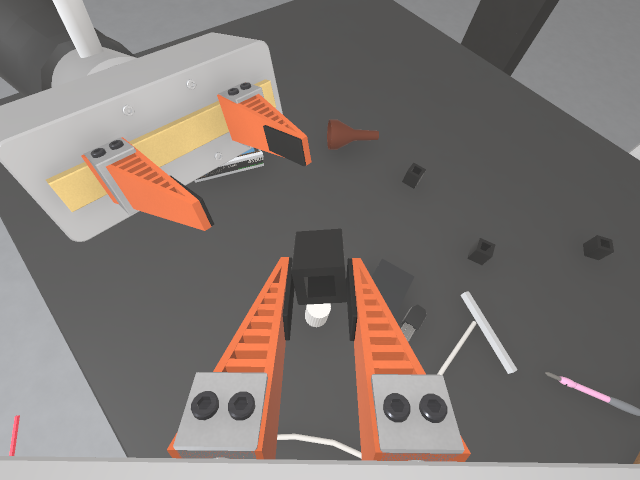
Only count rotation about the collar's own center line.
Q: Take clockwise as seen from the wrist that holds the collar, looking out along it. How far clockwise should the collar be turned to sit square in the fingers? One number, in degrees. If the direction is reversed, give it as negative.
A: 6
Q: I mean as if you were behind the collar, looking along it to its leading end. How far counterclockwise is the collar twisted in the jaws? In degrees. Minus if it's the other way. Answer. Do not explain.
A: 6
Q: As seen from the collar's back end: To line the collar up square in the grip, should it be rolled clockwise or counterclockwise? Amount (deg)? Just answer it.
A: 6° clockwise
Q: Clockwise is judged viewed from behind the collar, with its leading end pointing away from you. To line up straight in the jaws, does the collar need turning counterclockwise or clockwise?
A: Clockwise
